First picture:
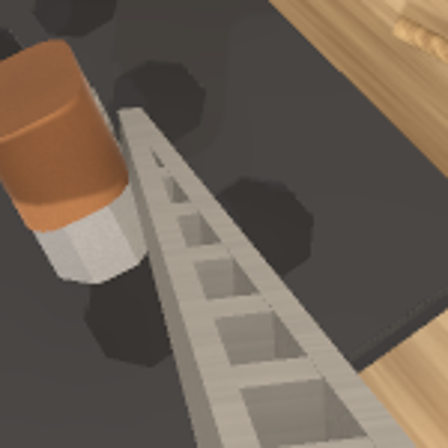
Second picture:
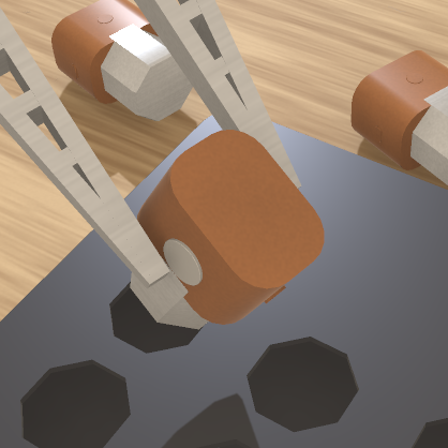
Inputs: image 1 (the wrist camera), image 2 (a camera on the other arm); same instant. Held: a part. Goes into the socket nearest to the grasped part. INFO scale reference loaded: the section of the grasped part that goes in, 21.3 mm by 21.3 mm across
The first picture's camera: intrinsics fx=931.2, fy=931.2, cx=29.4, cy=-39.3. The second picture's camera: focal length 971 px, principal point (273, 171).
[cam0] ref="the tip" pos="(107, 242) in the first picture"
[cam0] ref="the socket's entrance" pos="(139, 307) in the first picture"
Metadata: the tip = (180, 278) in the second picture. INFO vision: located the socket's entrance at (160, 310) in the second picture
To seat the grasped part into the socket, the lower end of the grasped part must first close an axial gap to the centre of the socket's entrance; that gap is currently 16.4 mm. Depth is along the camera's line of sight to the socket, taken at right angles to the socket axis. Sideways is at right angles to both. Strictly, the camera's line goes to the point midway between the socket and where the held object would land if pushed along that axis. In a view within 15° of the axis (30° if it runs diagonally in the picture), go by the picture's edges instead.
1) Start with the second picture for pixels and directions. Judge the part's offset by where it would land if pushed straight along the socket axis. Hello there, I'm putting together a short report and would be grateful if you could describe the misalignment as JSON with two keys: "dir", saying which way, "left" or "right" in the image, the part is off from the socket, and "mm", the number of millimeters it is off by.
{"dir": "right", "mm": 5.3}

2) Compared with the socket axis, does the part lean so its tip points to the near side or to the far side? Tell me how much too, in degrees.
23 degrees to the far side

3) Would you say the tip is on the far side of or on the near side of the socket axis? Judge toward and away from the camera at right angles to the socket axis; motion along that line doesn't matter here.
near side

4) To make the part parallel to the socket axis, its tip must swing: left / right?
right
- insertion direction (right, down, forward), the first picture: [0.24, 0.61, 0.76]
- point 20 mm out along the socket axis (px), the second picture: (149, 250)
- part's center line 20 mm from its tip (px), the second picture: (214, 243)
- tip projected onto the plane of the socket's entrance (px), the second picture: (187, 326)
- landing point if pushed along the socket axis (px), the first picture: (121, 272)

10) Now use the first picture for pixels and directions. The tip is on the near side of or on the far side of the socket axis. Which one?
far side

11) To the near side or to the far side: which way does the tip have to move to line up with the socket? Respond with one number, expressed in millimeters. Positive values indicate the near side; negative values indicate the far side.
8.0
